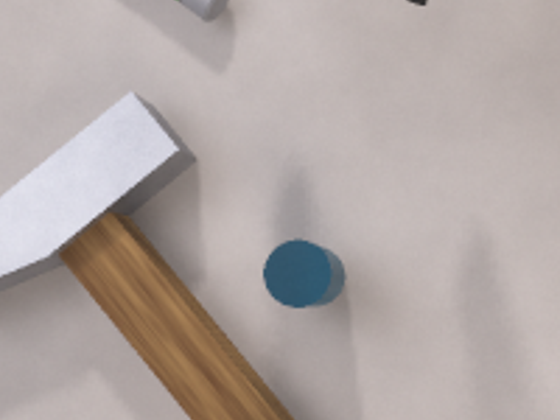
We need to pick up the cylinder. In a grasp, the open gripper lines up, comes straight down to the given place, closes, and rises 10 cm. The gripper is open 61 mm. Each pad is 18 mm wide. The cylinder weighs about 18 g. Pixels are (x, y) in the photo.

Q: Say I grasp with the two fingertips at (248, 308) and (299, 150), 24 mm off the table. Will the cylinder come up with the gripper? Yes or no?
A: No
